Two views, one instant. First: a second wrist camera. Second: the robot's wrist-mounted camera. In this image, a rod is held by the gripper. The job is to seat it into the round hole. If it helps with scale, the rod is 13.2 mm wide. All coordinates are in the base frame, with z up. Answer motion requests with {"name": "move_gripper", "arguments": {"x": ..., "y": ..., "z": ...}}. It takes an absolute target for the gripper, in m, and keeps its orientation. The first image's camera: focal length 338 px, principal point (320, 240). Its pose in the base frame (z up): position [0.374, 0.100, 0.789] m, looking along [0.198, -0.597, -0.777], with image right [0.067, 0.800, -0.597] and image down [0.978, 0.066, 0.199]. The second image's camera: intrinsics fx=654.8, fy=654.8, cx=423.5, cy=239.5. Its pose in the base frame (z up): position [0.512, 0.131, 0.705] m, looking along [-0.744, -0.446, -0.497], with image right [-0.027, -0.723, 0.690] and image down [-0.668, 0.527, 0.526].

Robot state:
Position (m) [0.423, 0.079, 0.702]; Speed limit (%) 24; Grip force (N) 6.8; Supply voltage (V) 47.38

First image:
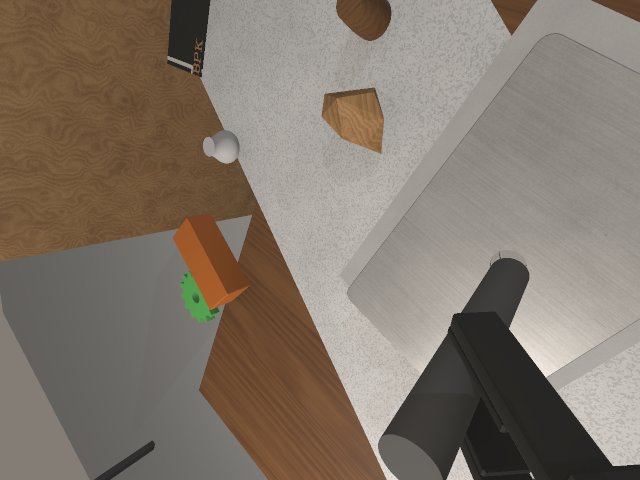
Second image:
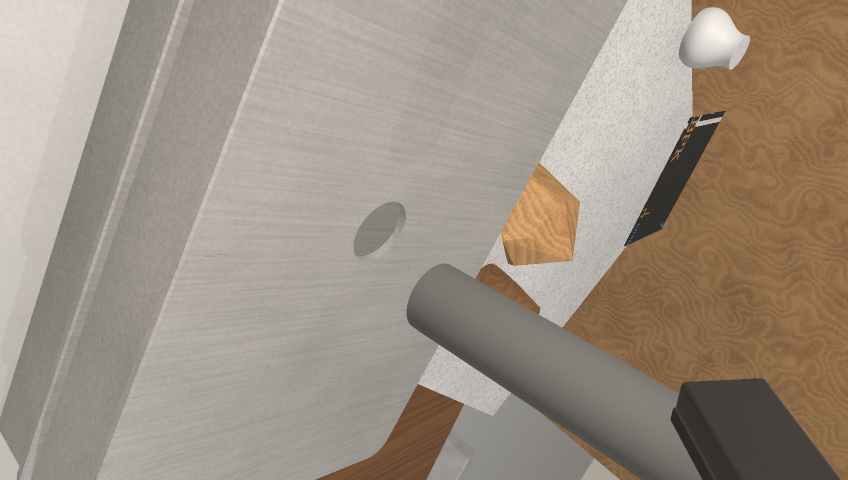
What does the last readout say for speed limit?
24%
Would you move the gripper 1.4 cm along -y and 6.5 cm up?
{"name": "move_gripper", "arguments": {"x": 0.423, "y": 0.065, "z": 0.767}}
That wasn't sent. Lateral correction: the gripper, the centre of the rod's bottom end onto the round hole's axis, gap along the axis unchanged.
{"name": "move_gripper", "arguments": {"x": 0.425, "y": 0.076, "z": 0.702}}
